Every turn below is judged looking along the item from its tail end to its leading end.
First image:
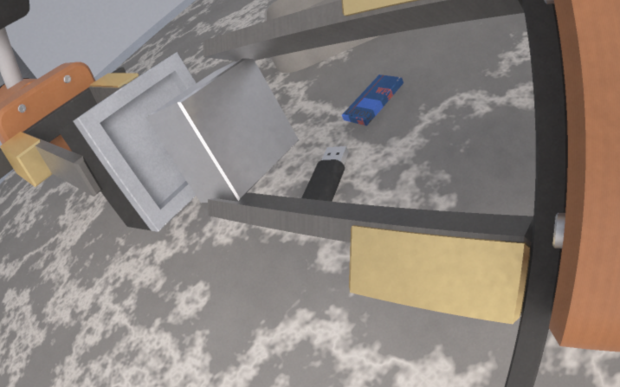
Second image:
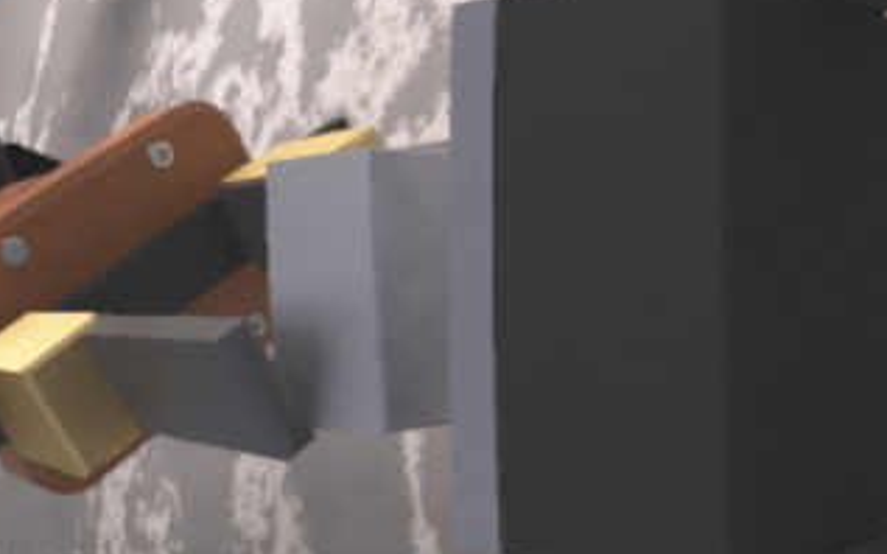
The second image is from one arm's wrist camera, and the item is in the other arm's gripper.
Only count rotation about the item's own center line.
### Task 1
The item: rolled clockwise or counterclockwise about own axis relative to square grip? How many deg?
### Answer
Counterclockwise, 30.5 degrees
